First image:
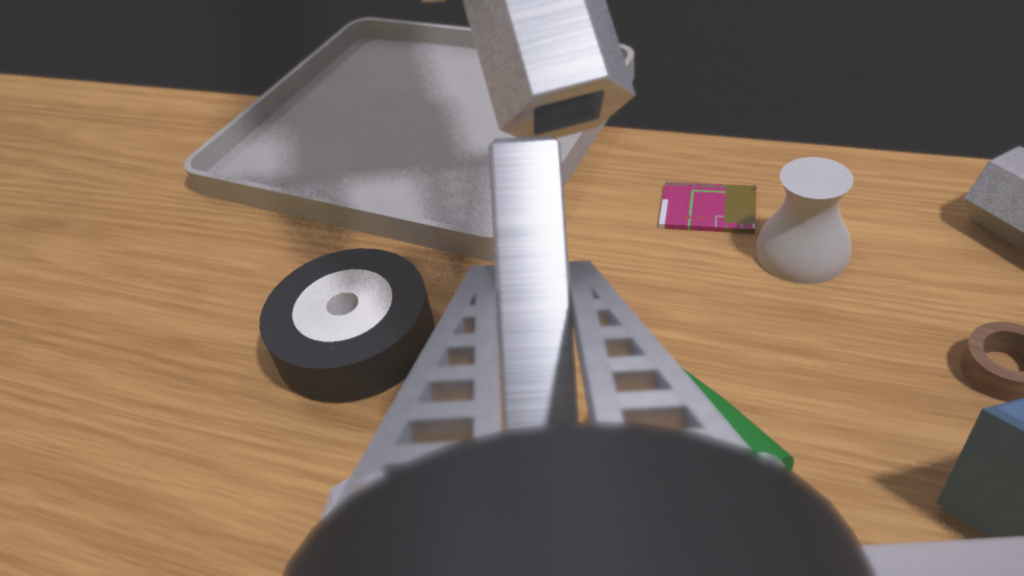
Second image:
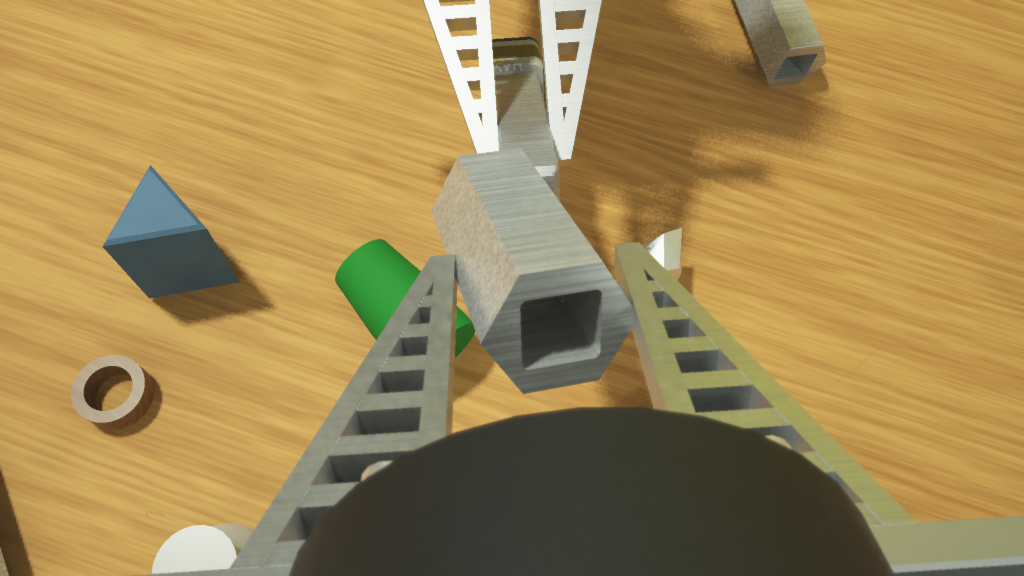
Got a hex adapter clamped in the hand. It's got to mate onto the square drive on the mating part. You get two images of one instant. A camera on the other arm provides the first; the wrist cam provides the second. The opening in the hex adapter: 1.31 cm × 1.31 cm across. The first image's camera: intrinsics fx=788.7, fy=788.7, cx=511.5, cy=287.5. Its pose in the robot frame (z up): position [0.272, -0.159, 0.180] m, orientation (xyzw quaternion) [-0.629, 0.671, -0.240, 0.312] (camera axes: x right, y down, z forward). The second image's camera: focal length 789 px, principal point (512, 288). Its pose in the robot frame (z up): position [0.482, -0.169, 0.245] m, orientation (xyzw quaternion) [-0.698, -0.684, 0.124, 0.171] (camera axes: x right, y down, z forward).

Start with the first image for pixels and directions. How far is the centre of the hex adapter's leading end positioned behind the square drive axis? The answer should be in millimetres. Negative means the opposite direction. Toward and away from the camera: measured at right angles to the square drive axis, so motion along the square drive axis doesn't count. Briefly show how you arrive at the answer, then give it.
The first image: leading end at (567, 113), square drive at (523, 147)
The second image: leading end at (492, 202), square drive at (531, 197)
Let g be the gap along the axis, d the offset away from the first image's camera, and s the offset to the right in the first image
s ≈ 8.5 mm
In the first image it looks 5.5 mm out along the axis: 0.93 g - 0.37 d + 0.01 s = 5.5
In the second image it looks -0.2 mm out along the axis: 0.42 g + 0.9 d - 0.13 s = -0.2
Solving: g = 5.2 mm, d = -1.4 mm
=> -1.4

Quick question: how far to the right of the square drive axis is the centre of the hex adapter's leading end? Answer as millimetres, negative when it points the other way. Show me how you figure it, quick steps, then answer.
Leading end at (567, 113), square drive at (523, 147)
Gap along the axis ≈ 5.3 mm
Pushed straight on, it lands at (569, 140)
Its miss has a component of 46.6 px to the right
Scale that way ≈ 5.46 px/mm
Offset = 46.6 / 5.46 = 8.5 mm
=> 8.5

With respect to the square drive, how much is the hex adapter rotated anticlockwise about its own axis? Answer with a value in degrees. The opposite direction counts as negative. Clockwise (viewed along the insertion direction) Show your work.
Across its leading end, its midline runs from (503, 130) to (631, 96)
Matched to the square drive, that would run from (503, 129) to (631, 97)
So it's rolled about 1° clockwise
=> -1
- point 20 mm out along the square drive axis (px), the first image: (517, 47)
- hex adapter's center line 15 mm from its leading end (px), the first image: (546, 41)
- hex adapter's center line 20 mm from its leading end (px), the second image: (515, 245)
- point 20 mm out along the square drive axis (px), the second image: (537, 240)
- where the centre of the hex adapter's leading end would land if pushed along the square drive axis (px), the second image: (491, 191)

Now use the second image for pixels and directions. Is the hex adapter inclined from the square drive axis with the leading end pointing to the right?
no

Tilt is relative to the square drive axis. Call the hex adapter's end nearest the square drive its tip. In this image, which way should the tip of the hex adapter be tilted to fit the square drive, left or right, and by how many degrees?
Right, 12 degrees
